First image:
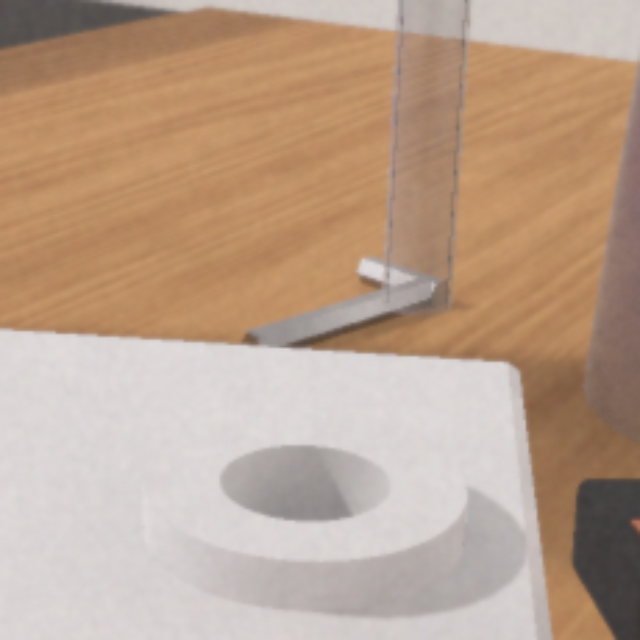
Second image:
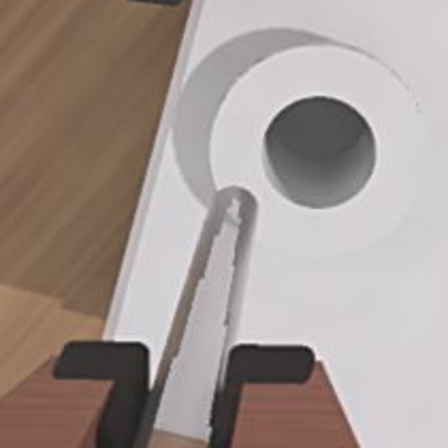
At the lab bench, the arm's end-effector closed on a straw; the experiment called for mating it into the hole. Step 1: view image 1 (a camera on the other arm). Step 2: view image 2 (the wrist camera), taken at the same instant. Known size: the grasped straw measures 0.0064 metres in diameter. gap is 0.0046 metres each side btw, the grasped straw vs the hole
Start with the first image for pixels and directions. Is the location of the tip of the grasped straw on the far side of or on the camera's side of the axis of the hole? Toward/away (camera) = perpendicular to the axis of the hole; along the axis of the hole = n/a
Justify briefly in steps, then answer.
The first image: tip at [416, 304], hole at [305, 481]
The second image: tip at [233, 210], hole at [319, 152]
Let g be the gap along the axis, d the offset away from the first image's camera, and s the offset to the right in the first image
s ≈ 9.4 mm
In the first image it looks 16.3 mm out along the axis: 0.9 g + 0.44 d - 0.02 s = 16.3
In the second image it looks 7.1 mm out along the axis: 0.21 g + 0.95 d - 0.24 s = 7.1
Solving: g = 15.1 mm, d = 6.5 mm
Final answer: Far side
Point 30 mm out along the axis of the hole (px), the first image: [317, 160]
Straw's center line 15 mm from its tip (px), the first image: [425, 145]
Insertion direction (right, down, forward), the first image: [-0.03, 0.97, 0.25]
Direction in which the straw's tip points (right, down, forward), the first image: [-0.03, 0.97, 0.25]
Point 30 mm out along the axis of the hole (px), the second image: [319, 209]
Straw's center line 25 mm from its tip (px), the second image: [219, 269]
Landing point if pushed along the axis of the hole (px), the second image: [240, 182]
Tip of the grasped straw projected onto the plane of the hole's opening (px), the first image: [408, 457]
